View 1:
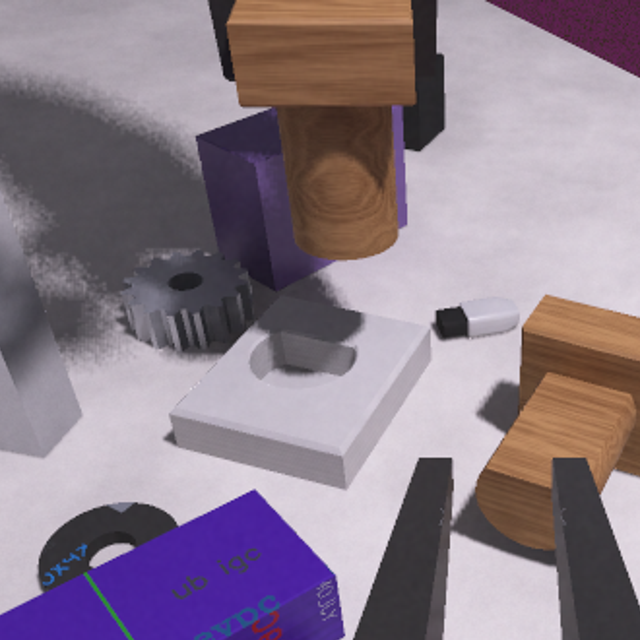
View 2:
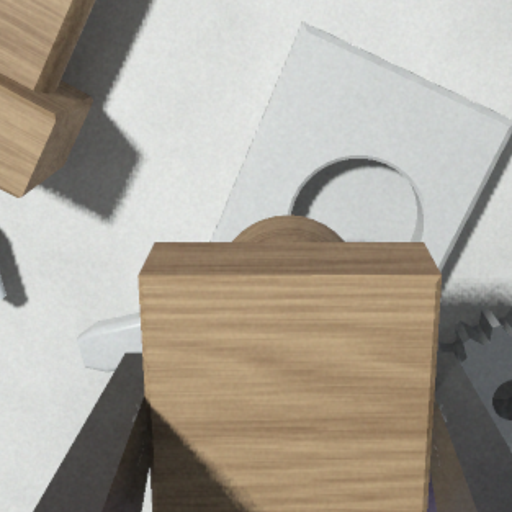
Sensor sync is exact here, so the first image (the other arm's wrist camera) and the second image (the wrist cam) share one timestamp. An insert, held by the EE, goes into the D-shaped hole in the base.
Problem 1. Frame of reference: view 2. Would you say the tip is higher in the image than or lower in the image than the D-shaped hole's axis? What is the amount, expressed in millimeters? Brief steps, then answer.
Tip at (288, 286), D-shaped hole at (357, 226)
Gap along the axis ≈ 44.2 mm
Pushed straight in, it lands at (287, 241)
Its miss has a component of 14.9 px toward the bottom of the picture
Scale that way ≈ 3.55 px/mm
Offset = 14.9 / 3.55 = 4.2 mm
So: 4.2 mm lower
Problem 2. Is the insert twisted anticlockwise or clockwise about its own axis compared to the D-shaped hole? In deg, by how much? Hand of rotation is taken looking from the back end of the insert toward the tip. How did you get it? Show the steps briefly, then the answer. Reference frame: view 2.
Across its tip, its midline runs from (216, 286) to (359, 286)
Matched to the D-shaped hole, that would run from (221, 258) to (352, 313)
So it's rolled about 24° anticlockwise
So: 24 deg anticlockwise
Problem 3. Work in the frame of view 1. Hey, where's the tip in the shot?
(346, 234)
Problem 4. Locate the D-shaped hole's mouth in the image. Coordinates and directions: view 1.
(302, 354)
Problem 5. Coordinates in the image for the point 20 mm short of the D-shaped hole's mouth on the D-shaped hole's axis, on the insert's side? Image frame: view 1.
(295, 306)
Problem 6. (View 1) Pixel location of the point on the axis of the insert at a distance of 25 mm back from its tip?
(339, 160)
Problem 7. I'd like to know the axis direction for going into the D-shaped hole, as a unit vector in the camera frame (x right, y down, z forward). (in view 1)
[-0.03, 0.73, 0.68]
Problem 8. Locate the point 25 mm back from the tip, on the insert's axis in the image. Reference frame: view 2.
(288, 321)
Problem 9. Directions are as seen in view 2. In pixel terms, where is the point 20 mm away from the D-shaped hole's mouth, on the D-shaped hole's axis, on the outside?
(362, 244)
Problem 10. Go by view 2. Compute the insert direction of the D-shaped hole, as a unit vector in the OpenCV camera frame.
[-0.01, -0.36, 0.93]
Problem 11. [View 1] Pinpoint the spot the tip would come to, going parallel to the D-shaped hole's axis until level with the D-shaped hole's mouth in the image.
(357, 345)
